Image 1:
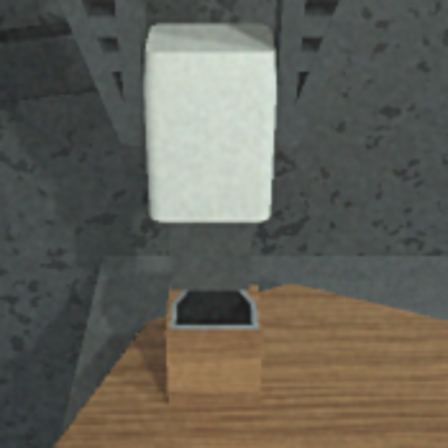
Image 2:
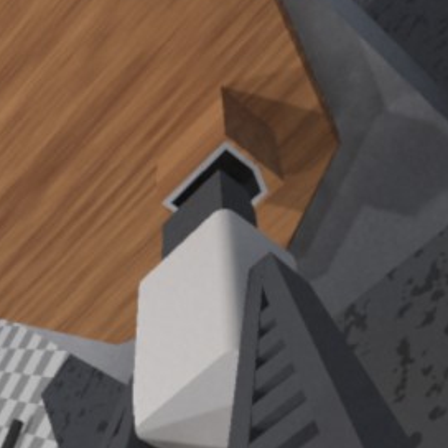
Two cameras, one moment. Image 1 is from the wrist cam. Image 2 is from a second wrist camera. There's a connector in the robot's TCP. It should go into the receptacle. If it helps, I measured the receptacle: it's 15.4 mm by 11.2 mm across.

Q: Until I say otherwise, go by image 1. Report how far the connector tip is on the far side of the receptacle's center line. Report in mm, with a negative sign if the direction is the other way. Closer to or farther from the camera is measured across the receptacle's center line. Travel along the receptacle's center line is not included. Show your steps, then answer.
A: Image 1: tip at (210, 275), receptacle at (214, 307)
Image 2: tip at (213, 212), receptacle at (220, 193)
Let g be the gap along the axis, d the offset away from image 1's camera, and s the offset to the right in image 1
s ≈ -0.8 mm
In image 1 it looks 6.2 mm out along the axis: 0.77 g + 0.63 d = 6.2
In image 2 it looks -1.5 mm across the axis (right is positive): 0.69 d - 0.72 s = -1.5
Solving: g = 10.5 mm, d = -3.0 mm
So: -3.0
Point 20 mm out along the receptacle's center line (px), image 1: (214, 225)
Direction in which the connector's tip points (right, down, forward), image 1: [0.00, 0.87, 0.49]
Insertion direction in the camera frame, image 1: [0.00, 0.87, 0.49]
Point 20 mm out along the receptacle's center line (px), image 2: (225, 257)
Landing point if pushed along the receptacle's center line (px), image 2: (211, 181)
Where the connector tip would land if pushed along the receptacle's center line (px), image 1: (210, 317)
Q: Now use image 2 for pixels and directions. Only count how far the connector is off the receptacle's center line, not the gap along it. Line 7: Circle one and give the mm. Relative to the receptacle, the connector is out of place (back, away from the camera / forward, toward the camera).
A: Forward, toward the camera, 2.7 mm
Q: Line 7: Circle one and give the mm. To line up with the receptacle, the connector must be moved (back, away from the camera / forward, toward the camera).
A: Back, away from the camera, 2.7 mm
